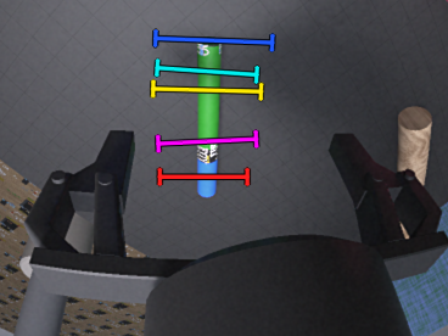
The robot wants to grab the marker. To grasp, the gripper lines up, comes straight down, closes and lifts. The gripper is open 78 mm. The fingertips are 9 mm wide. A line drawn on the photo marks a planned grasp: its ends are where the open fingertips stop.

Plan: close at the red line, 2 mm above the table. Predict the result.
It's held firmly, and lifts cleanly.
